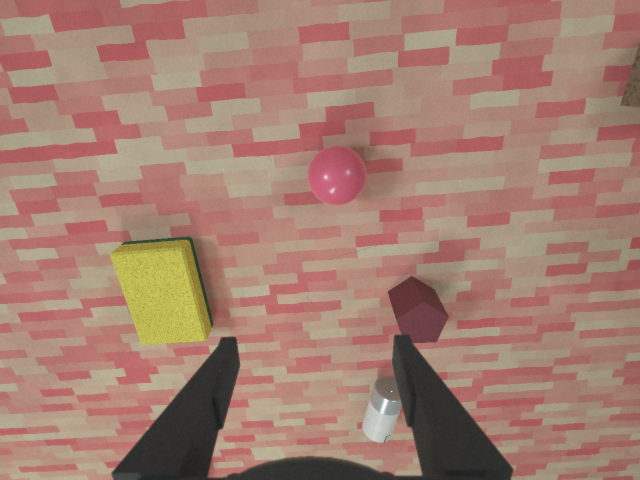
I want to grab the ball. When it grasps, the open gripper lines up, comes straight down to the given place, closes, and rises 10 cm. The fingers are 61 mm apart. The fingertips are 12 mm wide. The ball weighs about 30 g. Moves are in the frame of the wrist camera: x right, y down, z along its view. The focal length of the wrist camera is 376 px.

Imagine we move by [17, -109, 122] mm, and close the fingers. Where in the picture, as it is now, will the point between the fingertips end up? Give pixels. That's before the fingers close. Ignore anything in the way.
[341, 149]

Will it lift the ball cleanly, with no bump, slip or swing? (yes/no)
no
